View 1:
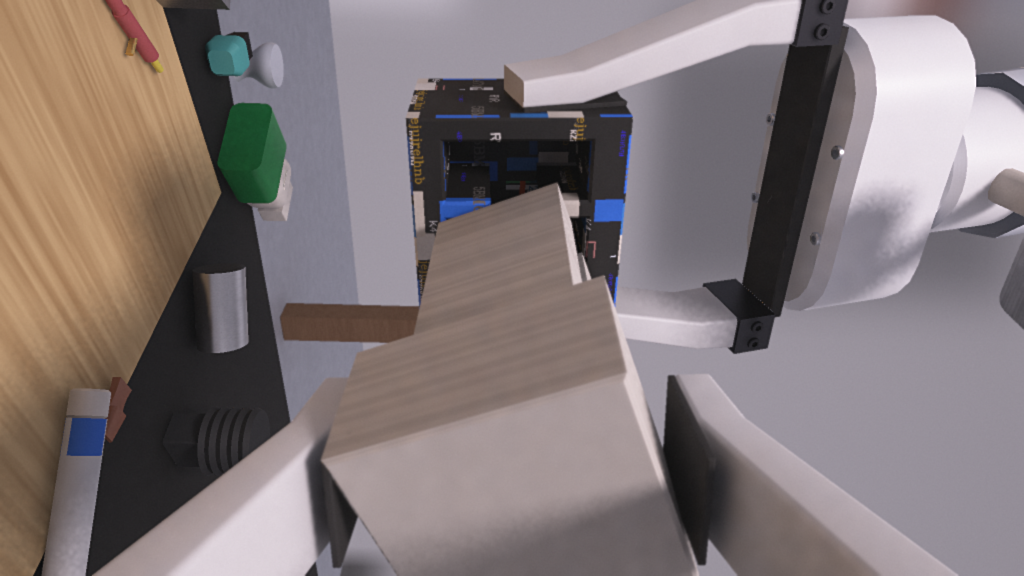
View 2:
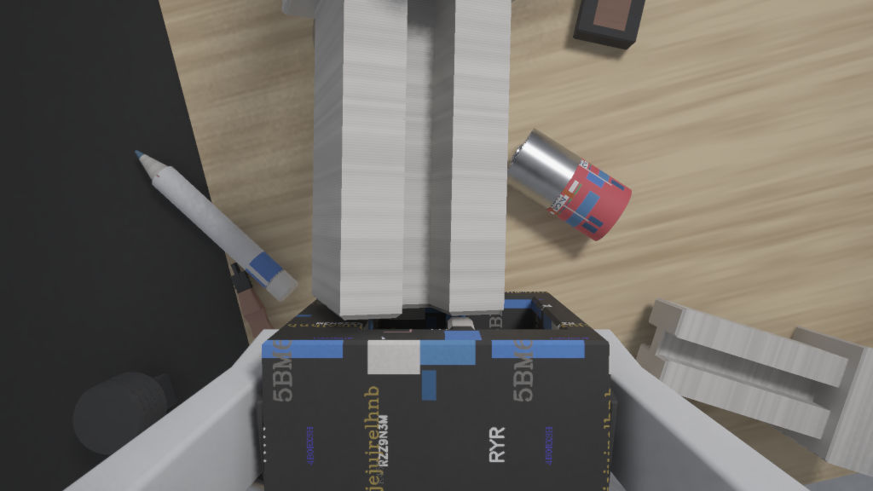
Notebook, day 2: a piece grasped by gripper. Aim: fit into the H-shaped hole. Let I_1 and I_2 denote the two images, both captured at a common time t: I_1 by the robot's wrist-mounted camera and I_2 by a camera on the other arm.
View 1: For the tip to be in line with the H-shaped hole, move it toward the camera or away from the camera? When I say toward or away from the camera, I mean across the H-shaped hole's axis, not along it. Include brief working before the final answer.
View 1: tip at (518, 254), H-shaped hole at (517, 210)
View 2: tip at (400, 305), H-shaped hole at (458, 310)
Let g be the gap along the axis, d the offset away from view 1's camera, and s the offset to the right in view 1
s ≈ -1.0 mm
In view 1 it looks 14.7 mm out along the axis: 0.41 g + 0.91 d = 14.7
In view 2 it looks 1.1 mm out along the axis: 0.98 g - 0.02 d - 0.18 s = 1.1
Solving: g = 1.3 mm, d = 15.6 mm
Final answer: Toward

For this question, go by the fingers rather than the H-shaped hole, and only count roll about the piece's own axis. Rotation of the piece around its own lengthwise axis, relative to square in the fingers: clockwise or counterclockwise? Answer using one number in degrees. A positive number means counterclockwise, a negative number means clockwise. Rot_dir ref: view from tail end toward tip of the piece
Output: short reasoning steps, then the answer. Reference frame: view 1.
Across its tip, its midline runs from (465, 271) to (572, 236)
Square in the fingers, that would run from (461, 255) to (575, 254)
So it's rolled about 19° counterclockwise
Final answer: 19

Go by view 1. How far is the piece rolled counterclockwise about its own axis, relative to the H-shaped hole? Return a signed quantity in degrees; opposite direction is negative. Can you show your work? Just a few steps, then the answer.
Across its tip, its midline runs from (465, 271) to (572, 236)
Matched to the H-shaped hole, that would run from (461, 254) to (575, 254)
So it's rolled about 20° counterclockwise
Final answer: 20

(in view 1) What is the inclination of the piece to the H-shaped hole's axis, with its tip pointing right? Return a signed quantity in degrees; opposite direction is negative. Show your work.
Tip at (518, 254)
50 mm back along its center line: (519, 335)
If it were straight, that would be at (526, 338)
The difference has a component of 6.3 px left
At about 3.6 px/mm, that's 6.3 / 3.6 = 1.8 mm
Its tail end leans asin(1.8 / 50) = 2° that way, so its tip points right
Final answer: 2

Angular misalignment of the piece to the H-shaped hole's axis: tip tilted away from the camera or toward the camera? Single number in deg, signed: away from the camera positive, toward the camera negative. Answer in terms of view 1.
1
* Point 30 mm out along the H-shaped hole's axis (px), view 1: (521, 253)
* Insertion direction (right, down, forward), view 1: [-0.04, -0.51, 0.86]
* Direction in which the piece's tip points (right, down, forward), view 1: [0.00, -0.49, 0.87]
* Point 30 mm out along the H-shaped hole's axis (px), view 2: (458, 198)
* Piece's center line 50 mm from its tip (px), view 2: (403, 118)
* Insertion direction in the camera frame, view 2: [0.00, 1.00, 0.07]
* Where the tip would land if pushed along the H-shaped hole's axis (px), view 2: (400, 310)
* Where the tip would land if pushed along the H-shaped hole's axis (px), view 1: (518, 252)

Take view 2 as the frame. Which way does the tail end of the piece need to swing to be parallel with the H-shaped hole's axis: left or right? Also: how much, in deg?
Left, 1°
